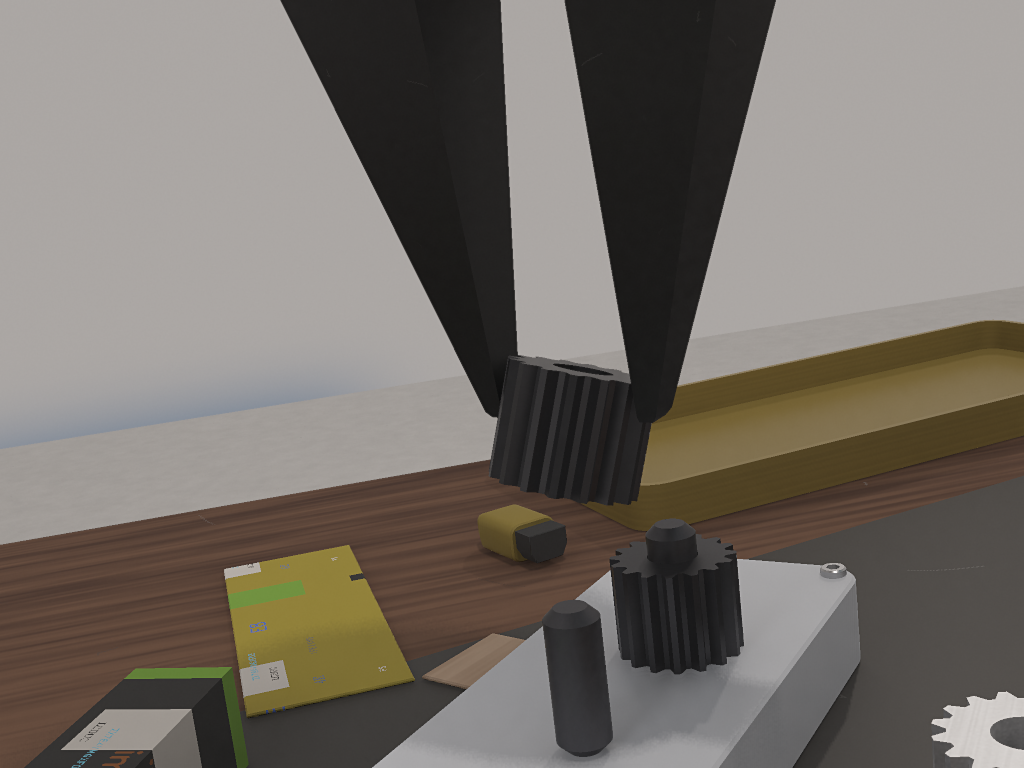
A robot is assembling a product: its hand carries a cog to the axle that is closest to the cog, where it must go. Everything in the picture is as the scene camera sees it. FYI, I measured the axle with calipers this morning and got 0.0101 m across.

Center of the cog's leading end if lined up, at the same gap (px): (556, 486)
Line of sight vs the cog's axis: 80°
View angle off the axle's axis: 68°
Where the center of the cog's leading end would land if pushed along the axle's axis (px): (575, 606)
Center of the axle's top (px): (569, 606)
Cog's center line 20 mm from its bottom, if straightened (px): (549, 370)
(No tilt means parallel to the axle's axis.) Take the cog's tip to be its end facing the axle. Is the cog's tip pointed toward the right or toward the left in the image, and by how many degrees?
Toward the left, 16°
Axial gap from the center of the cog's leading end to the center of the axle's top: 21.7 mm
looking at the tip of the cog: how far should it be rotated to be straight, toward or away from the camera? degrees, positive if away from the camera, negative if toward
+6°
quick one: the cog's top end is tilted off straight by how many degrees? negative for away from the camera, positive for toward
-6°
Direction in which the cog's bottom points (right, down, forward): [-0.17, 0.98, 0.11]
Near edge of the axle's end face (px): (570, 613)
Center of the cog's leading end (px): (562, 485)
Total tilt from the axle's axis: 17°
